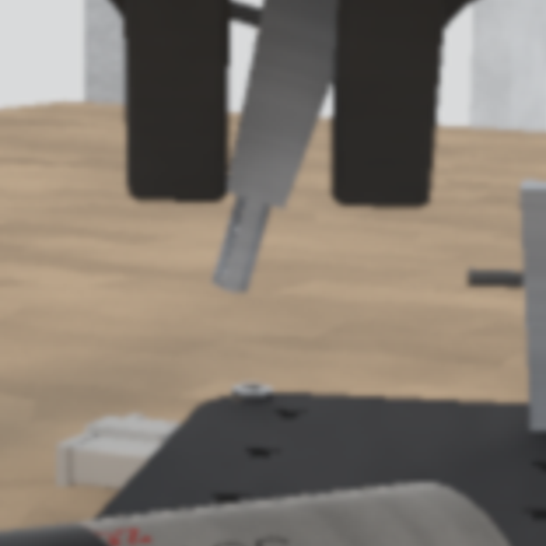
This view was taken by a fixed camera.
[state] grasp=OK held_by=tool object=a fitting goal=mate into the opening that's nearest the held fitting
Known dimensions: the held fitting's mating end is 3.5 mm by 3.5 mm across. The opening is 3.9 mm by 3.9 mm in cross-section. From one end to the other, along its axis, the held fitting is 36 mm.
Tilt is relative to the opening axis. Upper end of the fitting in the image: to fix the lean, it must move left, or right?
left

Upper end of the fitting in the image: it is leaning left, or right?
right

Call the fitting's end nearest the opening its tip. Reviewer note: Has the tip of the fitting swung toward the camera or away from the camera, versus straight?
The tip has swung 5° toward the camera.

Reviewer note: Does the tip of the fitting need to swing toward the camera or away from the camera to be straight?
The tip needs to swing 5° away from the camera.
